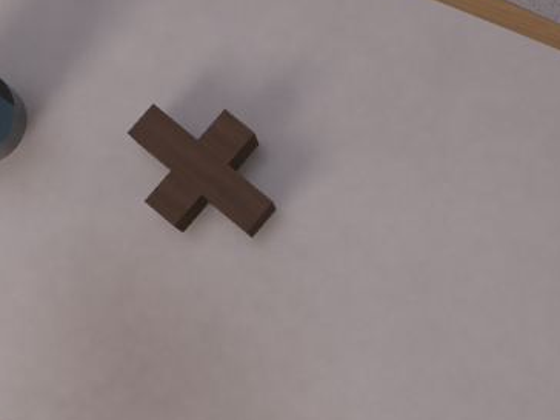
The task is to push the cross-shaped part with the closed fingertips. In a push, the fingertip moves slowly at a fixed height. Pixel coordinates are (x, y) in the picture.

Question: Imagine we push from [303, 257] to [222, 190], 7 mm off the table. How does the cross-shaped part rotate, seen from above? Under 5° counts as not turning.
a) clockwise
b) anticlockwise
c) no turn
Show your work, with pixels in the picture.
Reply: In the picture, it goes mostly left.
The center of mass is at [203, 172].
The push's line passes through the center of mass.
Pushing left, through the center of mass, slides it with almost no turn.
Answer: c
